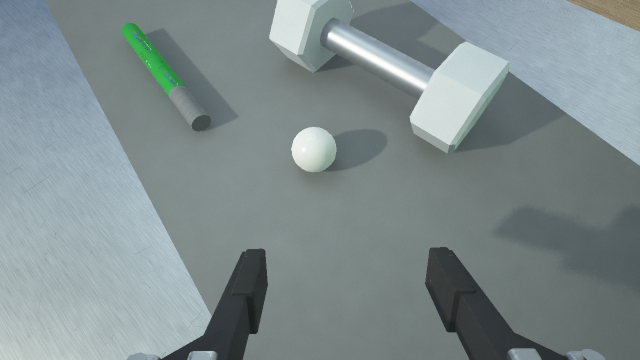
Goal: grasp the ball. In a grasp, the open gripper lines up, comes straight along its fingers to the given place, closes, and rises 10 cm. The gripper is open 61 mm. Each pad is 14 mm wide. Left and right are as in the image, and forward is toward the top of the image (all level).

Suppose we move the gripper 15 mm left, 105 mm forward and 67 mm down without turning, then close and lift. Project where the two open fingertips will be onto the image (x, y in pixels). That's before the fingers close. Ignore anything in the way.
(270, 142) and (356, 142)

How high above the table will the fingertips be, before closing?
23 mm

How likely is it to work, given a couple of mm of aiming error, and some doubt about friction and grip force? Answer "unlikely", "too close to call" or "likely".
likely

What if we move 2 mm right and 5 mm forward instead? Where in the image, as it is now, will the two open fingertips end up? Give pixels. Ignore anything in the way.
(274, 254) and (431, 252)

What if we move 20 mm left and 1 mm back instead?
(214, 271) and (375, 269)

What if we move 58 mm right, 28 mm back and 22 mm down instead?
(414, 352) and (567, 351)

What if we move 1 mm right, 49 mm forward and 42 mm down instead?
(286, 199) and (394, 198)
